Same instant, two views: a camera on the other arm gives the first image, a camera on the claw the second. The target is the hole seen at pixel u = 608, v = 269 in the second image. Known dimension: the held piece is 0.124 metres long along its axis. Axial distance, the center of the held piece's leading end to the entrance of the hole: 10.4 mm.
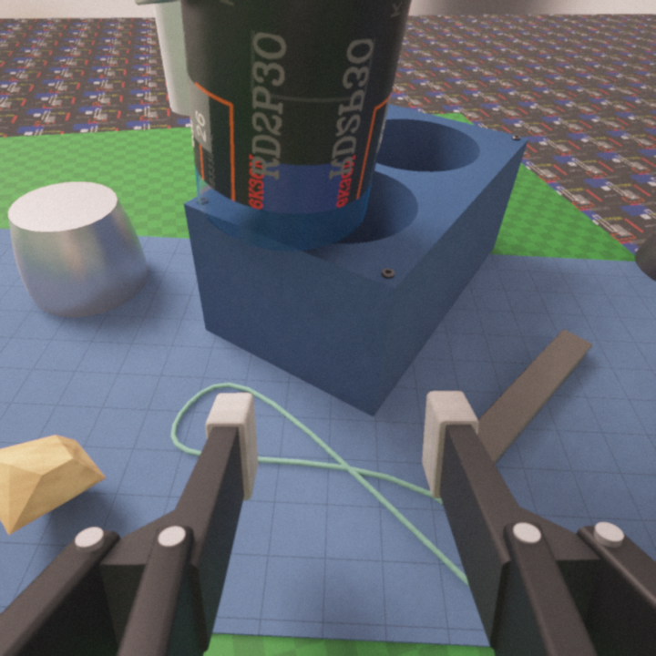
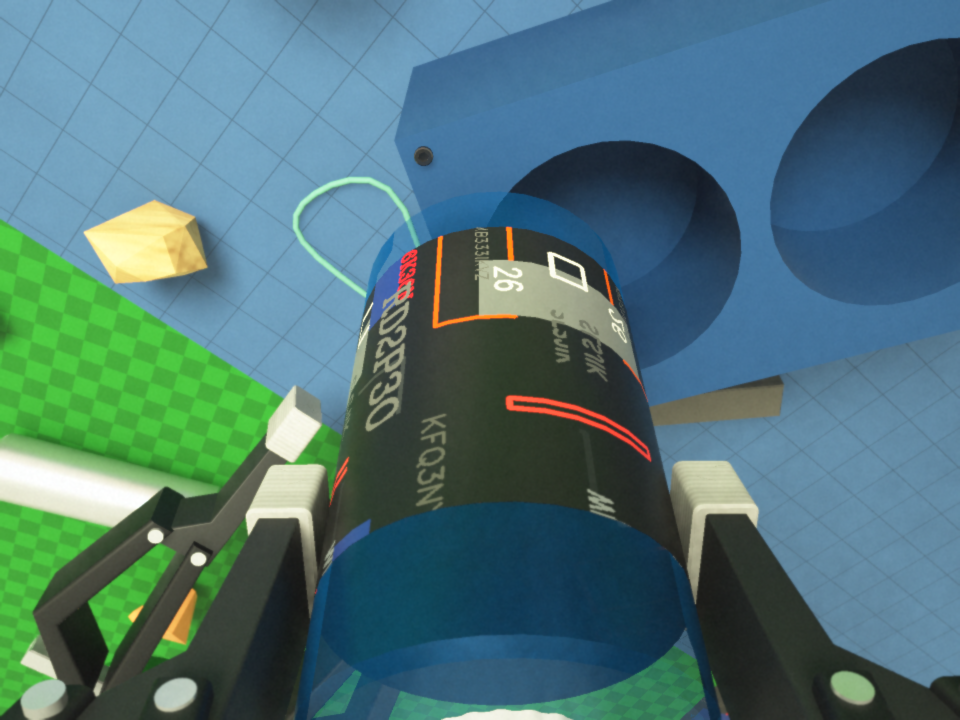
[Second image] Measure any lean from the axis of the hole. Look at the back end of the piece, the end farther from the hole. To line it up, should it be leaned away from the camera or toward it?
Toward it
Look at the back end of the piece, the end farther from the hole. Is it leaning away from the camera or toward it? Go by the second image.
Away
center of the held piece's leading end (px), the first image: [283, 200]
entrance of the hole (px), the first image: [337, 199]
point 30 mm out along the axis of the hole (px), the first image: [341, 128]
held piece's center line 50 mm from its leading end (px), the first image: [292, 60]
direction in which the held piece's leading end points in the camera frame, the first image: [-0.12, 0.66, 0.74]
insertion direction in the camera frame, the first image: [-0.04, 0.73, 0.68]
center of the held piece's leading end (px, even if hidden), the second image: [493, 298]
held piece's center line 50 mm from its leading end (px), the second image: [497, 444]
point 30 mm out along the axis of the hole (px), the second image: [627, 328]
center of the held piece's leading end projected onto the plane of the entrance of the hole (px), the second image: [492, 279]
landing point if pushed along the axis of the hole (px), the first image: [283, 224]
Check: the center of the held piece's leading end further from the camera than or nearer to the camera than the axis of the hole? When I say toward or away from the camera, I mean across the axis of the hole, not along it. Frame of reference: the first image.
nearer
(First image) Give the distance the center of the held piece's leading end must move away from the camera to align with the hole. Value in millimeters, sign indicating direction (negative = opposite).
+21.4
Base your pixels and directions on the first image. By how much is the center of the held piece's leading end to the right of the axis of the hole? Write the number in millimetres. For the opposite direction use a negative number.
-22.0
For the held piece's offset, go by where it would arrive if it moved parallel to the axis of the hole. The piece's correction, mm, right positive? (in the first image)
22.0 mm
